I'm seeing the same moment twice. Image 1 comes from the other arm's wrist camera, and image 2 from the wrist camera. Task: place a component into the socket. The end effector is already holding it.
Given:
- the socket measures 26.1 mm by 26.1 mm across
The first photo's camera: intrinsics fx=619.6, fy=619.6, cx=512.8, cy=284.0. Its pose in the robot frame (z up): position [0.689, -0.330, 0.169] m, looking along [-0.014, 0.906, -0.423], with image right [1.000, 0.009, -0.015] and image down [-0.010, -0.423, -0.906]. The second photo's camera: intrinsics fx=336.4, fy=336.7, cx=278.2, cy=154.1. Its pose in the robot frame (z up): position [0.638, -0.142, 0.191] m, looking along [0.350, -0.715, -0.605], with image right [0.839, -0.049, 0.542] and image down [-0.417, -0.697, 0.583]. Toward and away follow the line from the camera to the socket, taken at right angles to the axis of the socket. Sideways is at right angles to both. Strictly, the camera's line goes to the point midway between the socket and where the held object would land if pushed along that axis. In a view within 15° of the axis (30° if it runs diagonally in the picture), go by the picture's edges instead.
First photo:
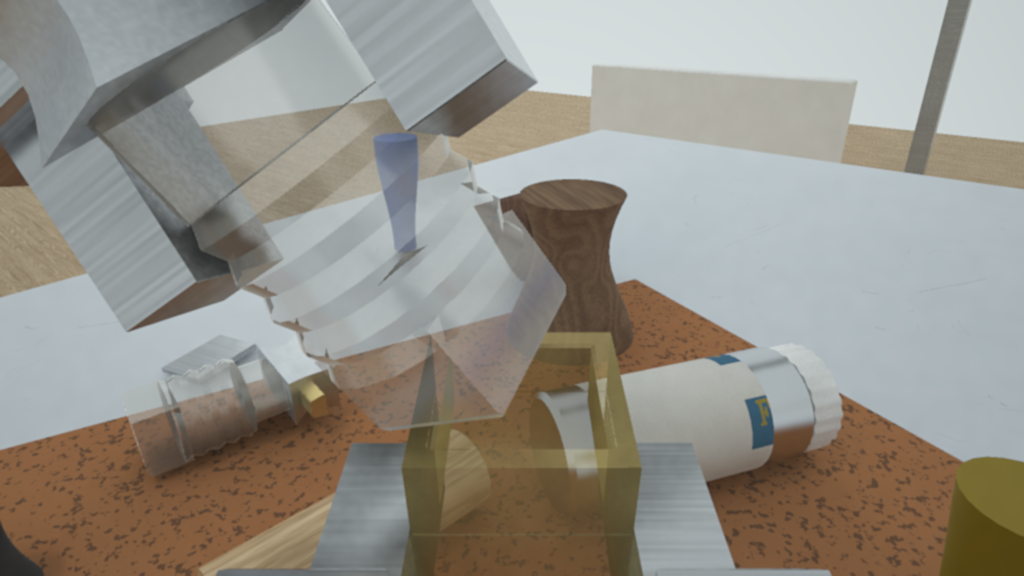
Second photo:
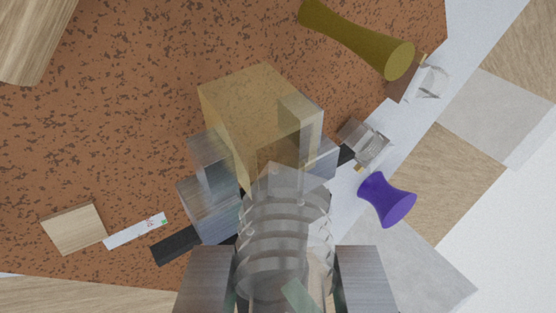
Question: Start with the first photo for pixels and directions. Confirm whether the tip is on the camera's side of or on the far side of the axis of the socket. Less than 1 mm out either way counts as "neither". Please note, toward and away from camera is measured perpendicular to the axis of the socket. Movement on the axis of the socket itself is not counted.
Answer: Camera's side
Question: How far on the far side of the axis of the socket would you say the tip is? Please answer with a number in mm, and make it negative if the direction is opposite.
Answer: -4.0
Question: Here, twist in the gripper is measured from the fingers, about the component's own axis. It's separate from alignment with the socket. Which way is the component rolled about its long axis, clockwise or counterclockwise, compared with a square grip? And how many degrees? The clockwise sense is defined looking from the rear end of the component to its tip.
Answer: Clockwise, 27°
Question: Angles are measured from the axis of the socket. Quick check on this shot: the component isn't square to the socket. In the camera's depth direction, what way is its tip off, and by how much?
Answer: Toward the camera, 4°
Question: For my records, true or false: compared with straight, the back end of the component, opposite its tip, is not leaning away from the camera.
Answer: False
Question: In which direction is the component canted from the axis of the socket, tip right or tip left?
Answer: Right
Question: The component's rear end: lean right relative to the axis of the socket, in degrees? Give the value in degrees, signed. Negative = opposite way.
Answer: -34
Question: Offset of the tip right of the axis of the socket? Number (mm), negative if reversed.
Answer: -6.8
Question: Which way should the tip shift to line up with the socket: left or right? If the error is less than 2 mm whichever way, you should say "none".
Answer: Right
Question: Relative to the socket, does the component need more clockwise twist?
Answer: No.
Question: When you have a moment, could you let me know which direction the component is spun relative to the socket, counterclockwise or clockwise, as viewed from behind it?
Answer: Clockwise
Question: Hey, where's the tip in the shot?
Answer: [478, 362]
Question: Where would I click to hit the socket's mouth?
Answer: [521, 390]
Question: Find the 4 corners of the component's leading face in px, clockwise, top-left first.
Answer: [460, 323], [565, 294], [502, 416], [390, 430]
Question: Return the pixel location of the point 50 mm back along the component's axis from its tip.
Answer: [243, 85]
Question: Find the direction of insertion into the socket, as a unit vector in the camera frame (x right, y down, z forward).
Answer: [0.01, 0.87, 0.49]
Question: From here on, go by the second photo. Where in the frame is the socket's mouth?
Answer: [285, 158]
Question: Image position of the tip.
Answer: [284, 187]
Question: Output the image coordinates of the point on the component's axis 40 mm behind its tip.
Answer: [284, 286]
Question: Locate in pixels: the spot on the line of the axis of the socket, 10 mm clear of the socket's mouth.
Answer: [299, 175]
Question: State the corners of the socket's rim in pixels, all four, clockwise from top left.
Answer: [256, 151], [312, 124], [308, 165], [260, 191]
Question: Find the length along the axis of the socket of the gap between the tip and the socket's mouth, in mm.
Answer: 9.1 mm
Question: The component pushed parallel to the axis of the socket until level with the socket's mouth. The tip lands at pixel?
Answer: [272, 172]
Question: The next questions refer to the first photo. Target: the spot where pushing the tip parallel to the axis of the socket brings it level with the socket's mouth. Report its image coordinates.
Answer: [480, 407]
